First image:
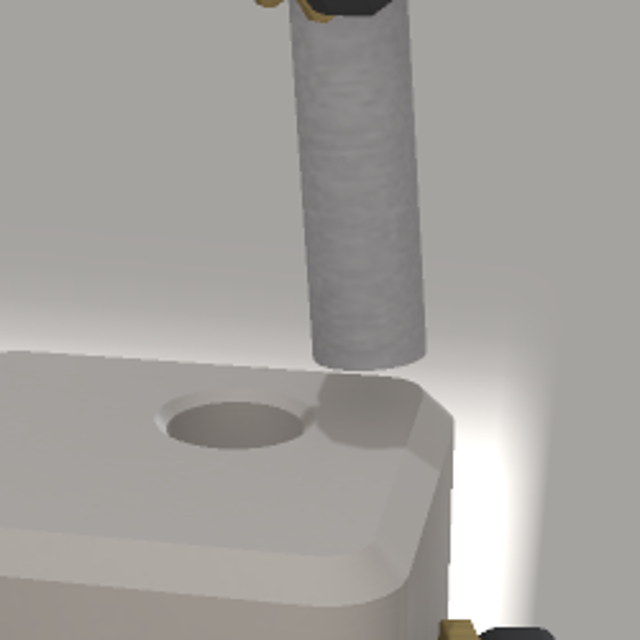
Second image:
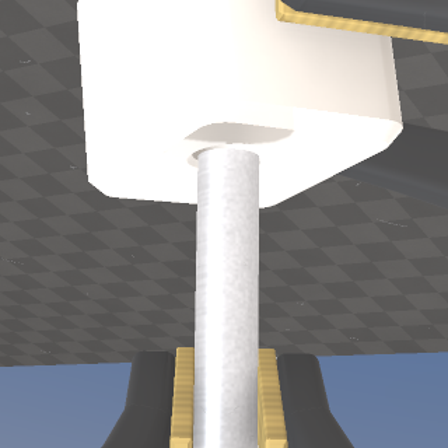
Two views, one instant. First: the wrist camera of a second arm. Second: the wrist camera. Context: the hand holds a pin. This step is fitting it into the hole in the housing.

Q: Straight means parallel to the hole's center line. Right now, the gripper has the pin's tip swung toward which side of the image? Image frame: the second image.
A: Right

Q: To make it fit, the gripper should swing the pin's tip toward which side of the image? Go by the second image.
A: Left

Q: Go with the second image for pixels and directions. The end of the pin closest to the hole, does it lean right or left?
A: It leans right.

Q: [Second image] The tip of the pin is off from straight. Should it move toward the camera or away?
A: away

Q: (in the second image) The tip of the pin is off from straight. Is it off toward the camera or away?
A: toward

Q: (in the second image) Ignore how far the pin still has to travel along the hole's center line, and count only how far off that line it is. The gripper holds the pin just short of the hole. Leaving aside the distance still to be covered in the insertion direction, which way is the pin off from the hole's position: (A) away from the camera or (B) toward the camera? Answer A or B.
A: B

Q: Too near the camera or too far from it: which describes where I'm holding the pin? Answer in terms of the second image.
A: Too near the camera.

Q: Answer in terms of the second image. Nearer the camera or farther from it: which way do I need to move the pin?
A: Farther from it.
